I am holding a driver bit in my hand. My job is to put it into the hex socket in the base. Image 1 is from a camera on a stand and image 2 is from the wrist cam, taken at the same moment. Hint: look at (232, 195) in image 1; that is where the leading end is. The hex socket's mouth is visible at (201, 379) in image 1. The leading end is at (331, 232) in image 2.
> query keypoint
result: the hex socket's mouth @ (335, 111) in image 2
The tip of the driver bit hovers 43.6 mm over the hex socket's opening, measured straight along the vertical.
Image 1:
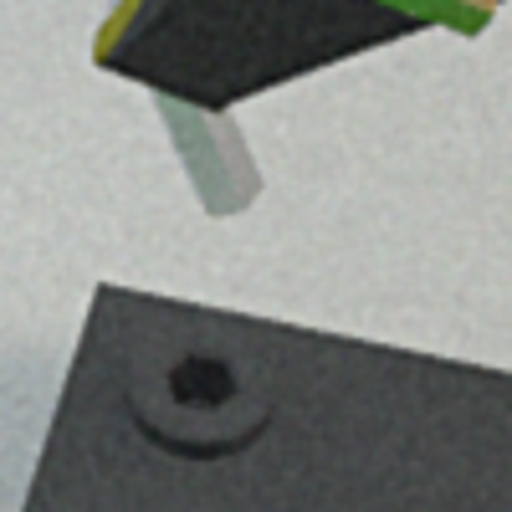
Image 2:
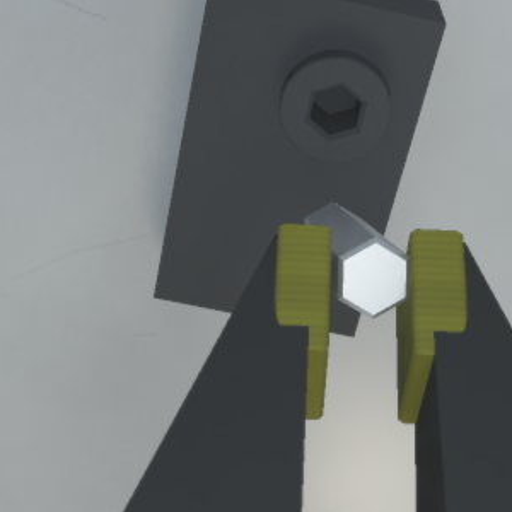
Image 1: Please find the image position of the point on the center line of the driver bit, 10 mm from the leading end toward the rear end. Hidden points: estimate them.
(208, 144)

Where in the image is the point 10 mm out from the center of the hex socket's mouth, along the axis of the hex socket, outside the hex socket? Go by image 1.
(203, 337)

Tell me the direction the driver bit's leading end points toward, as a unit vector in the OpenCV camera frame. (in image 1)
[0.35, 0.76, 0.54]

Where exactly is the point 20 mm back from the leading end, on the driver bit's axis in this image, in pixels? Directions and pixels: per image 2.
(350, 252)

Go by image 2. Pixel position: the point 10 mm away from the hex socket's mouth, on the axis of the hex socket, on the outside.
(335, 131)

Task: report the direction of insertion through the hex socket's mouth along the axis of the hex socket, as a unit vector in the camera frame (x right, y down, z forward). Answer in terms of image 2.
[0.01, -0.48, 0.88]

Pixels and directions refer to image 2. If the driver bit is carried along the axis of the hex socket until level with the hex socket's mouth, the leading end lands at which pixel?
(331, 127)

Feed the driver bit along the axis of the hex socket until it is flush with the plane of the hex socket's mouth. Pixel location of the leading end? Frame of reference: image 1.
(224, 384)

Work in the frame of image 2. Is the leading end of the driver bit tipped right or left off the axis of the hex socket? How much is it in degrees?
7 degrees left

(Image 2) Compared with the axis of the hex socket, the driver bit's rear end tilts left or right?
right

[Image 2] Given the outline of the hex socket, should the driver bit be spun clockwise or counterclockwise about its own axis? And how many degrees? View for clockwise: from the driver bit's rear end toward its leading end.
11 degrees clockwise

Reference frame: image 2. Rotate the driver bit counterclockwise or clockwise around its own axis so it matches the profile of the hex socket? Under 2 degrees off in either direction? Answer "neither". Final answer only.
clockwise

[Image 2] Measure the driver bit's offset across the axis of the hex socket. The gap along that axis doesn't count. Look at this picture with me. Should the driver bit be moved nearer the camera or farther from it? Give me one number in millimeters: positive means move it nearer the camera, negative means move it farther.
+3.3 mm

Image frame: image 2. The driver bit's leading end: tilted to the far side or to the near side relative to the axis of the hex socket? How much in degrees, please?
20 degrees to the far side

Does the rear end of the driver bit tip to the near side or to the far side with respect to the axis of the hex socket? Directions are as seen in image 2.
near side
